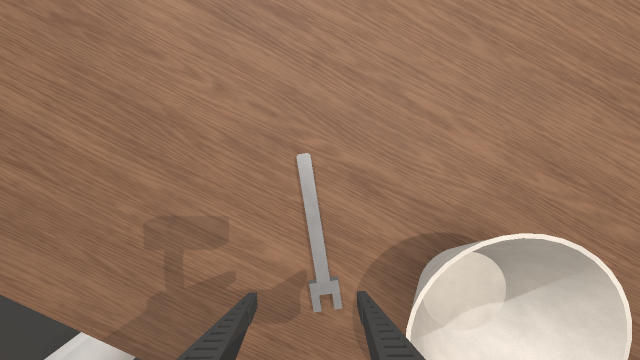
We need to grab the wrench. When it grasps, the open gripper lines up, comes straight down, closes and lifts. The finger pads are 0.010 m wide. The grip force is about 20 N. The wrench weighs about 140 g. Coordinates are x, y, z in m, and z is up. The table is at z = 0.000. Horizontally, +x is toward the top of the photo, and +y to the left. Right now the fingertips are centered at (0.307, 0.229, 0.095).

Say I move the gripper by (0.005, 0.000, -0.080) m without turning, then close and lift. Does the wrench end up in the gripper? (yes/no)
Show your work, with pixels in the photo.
Open fingertips: (279, 244) and (344, 243)
Their height above the table: 0.014 m
Way in: clear.
Between the pads: nothing. They close 0.007 m short of it.
Answer: no

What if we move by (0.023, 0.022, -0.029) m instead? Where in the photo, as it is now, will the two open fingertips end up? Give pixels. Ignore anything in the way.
(237, 247) and (321, 245)

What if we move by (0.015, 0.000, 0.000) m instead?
(256, 277) and (357, 275)
